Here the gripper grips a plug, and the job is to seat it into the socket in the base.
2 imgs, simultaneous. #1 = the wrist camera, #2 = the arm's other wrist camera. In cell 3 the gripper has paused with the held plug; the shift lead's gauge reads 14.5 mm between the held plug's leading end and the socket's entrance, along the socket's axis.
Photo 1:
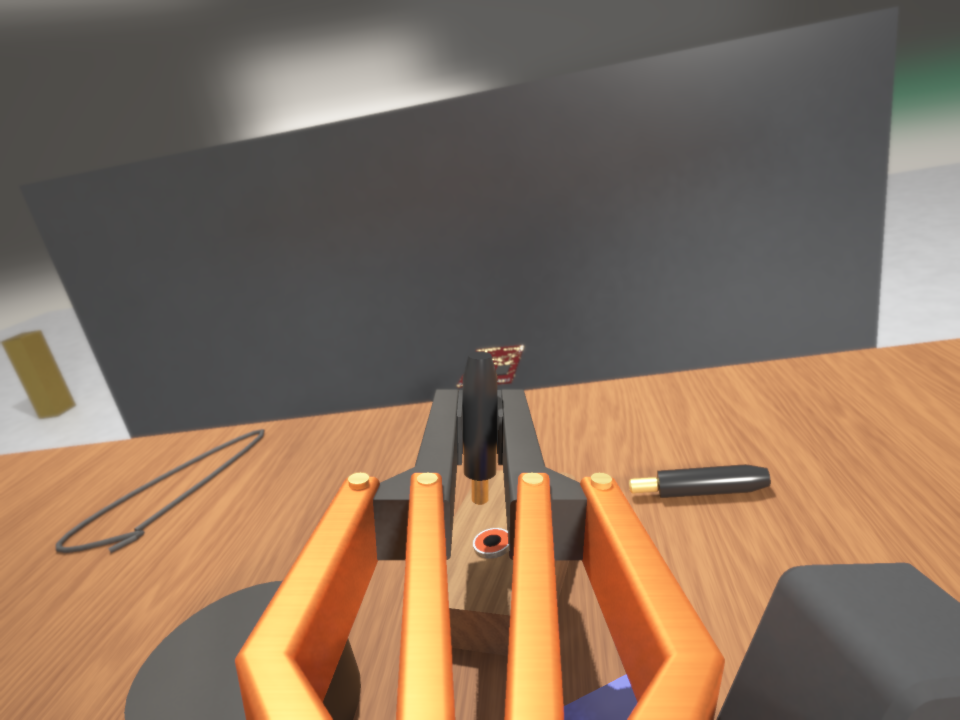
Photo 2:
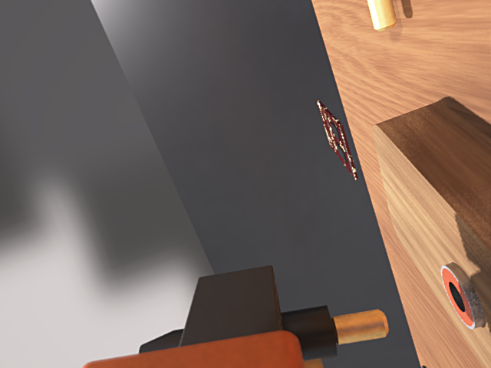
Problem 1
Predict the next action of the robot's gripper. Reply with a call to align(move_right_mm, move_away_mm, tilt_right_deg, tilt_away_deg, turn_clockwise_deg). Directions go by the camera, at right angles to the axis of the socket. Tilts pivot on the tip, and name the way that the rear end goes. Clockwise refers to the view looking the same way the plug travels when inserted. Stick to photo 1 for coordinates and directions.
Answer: align(1.2, -1.7, -10, 1, 0)
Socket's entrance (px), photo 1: (492, 540)
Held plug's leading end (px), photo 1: (480, 501)
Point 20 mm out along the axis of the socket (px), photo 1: (481, 489)
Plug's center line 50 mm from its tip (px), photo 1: (480, 355)
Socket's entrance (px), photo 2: (456, 296)
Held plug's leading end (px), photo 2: (385, 322)
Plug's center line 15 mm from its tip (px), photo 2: (311, 334)
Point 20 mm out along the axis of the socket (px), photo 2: (359, 329)
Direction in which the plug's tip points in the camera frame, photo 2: [0.98, -0.17, -0.04]
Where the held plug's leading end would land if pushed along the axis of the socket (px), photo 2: (455, 299)
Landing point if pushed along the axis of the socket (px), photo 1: (487, 538)
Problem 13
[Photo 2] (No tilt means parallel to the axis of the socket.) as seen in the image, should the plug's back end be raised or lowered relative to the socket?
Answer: it should be lowered.
